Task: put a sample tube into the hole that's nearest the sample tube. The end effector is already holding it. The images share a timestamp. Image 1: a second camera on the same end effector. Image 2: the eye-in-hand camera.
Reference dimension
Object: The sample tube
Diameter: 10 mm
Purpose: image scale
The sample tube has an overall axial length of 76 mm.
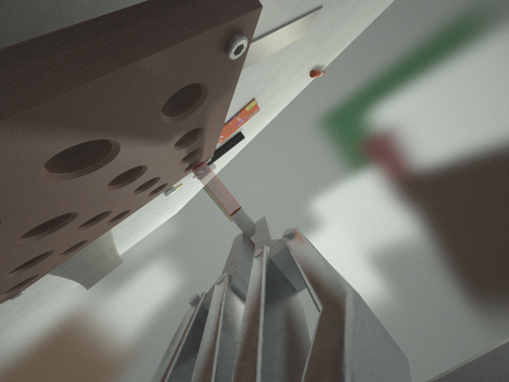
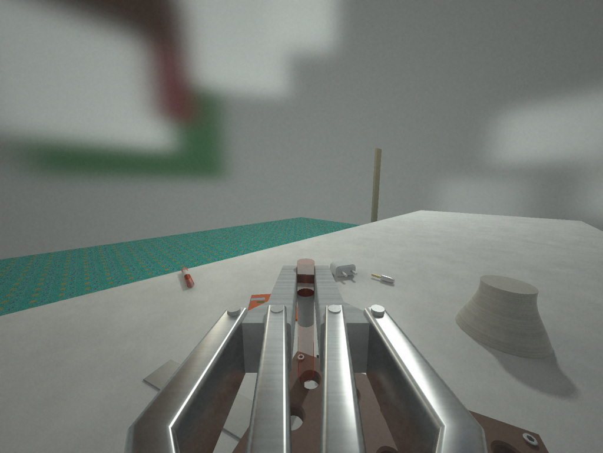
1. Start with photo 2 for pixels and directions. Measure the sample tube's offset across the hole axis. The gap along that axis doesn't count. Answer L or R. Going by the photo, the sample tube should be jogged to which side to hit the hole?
R

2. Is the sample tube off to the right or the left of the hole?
It's off to the left.

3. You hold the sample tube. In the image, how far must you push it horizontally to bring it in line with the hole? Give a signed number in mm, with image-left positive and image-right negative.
-3.0 mm
